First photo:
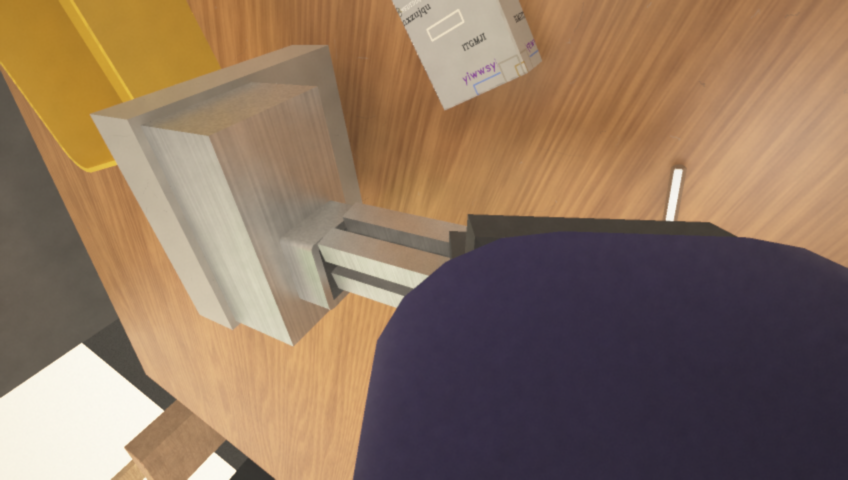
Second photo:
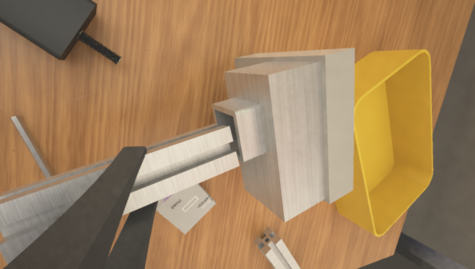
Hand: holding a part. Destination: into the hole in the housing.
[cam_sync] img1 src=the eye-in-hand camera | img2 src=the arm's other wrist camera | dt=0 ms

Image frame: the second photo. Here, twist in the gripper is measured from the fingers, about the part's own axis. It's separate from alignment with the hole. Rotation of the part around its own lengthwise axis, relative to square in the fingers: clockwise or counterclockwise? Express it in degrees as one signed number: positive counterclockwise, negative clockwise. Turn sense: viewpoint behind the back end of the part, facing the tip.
25

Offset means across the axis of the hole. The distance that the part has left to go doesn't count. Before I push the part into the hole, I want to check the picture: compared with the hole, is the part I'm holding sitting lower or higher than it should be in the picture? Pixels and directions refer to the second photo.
lower

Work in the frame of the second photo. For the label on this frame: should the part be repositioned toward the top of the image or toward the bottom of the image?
Top

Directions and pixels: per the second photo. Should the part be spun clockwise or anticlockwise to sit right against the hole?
clockwise

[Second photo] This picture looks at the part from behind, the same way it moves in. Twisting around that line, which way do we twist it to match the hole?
Clockwise.

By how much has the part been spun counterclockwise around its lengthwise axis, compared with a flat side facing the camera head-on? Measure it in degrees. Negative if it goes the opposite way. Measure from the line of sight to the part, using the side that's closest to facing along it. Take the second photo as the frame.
-15

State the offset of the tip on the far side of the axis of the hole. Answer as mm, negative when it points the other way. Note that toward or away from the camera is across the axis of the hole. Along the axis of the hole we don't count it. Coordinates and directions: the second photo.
2.1
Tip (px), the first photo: (347, 245)
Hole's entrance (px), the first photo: (346, 258)
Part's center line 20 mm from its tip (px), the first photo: (399, 259)
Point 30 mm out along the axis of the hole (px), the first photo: (424, 281)
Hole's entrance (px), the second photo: (226, 132)
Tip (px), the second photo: (225, 143)
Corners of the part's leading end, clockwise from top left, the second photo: (213, 123), (229, 126), (239, 165), (222, 158)
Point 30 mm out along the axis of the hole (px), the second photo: (168, 152)
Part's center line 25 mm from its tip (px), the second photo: (178, 161)
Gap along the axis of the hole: 1.8 mm
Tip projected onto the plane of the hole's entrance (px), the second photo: (228, 142)
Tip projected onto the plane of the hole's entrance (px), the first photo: (342, 244)

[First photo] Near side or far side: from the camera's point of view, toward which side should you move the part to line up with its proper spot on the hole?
Far side
